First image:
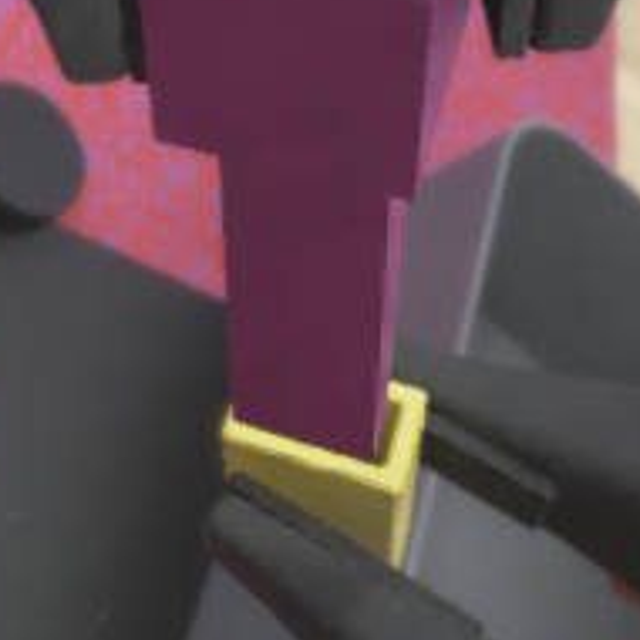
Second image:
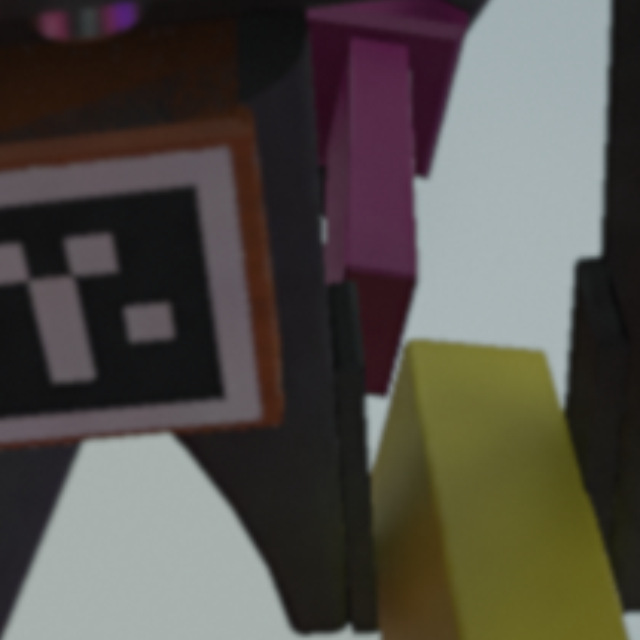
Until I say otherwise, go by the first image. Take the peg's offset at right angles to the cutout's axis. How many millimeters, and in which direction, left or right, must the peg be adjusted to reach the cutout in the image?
1.2 mm, right

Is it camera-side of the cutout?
Yes.

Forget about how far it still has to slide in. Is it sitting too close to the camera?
Yes

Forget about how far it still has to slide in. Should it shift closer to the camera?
No

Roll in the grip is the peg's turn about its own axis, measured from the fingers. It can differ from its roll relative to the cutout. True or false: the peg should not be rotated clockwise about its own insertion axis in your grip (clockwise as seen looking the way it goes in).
True

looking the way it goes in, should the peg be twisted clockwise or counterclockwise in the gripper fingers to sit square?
counterclockwise

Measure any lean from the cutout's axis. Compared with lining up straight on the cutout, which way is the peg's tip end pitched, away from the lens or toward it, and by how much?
Toward the lens, 5°
